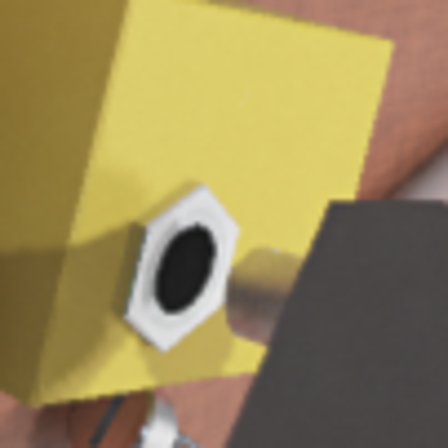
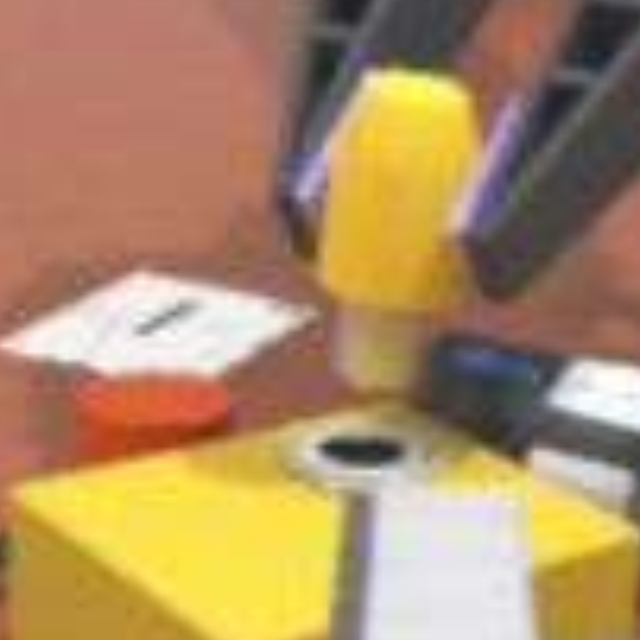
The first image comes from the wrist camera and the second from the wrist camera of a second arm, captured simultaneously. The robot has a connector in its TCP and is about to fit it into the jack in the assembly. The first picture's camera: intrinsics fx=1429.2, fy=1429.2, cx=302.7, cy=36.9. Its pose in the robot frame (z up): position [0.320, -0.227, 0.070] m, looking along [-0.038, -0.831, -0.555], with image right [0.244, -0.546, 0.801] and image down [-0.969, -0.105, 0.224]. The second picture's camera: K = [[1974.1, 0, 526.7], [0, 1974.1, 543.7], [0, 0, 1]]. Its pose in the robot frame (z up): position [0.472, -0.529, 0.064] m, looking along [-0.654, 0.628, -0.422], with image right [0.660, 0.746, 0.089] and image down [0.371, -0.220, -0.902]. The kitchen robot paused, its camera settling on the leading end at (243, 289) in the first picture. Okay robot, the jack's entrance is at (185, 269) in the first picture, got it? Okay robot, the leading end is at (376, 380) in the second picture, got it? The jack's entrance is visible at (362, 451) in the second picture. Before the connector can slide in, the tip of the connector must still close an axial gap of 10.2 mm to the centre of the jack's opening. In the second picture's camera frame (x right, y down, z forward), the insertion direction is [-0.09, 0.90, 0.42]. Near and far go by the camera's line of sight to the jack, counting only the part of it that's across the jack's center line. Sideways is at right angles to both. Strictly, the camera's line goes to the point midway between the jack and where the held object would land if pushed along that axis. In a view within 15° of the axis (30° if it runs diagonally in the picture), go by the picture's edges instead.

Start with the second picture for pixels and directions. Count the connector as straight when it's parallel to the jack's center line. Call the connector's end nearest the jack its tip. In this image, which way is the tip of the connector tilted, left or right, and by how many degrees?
Left, 4 degrees

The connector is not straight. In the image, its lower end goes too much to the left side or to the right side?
left

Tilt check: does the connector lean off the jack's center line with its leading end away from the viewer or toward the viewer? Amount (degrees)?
4° away

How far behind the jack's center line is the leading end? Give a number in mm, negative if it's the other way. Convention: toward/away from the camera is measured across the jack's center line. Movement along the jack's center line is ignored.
+0.1
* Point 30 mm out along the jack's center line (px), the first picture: (376, 348)
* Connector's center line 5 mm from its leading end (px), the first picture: (275, 298)
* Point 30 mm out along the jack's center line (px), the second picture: (374, 234)
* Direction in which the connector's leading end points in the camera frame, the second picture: [-0.16, 0.86, 0.48]
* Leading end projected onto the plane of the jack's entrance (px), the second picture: (371, 451)
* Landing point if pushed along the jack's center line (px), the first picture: (181, 264)

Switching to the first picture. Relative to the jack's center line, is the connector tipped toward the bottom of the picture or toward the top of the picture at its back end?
Up

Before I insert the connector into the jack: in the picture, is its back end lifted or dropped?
Lifted
